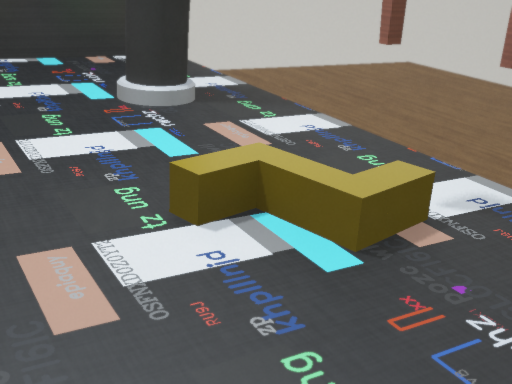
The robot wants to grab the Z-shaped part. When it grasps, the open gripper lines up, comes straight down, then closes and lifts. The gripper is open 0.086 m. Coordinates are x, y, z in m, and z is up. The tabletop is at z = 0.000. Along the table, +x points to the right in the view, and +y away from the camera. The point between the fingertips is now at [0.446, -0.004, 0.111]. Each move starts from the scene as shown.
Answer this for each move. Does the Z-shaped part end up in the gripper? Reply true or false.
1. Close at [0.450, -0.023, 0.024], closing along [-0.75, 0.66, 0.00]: true
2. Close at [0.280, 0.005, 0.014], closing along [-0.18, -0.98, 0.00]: false
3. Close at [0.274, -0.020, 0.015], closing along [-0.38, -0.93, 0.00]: false
